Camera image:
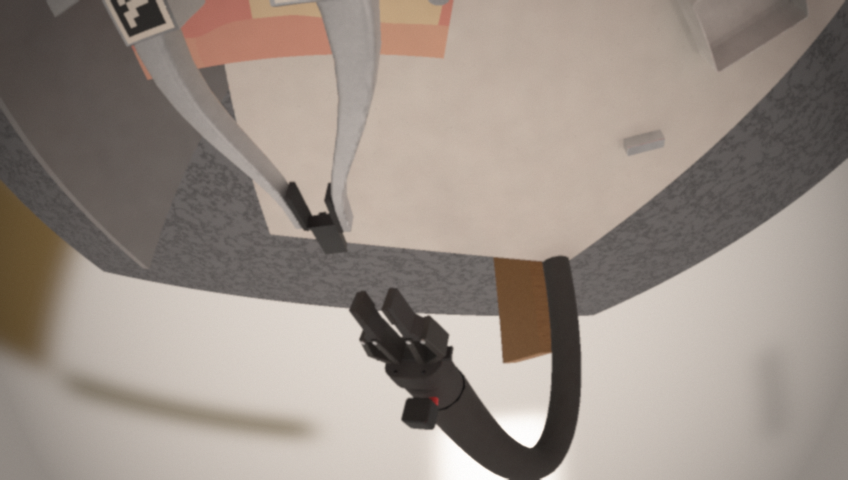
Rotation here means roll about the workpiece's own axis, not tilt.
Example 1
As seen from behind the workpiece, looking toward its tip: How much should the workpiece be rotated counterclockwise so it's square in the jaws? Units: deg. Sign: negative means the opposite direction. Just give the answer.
-11
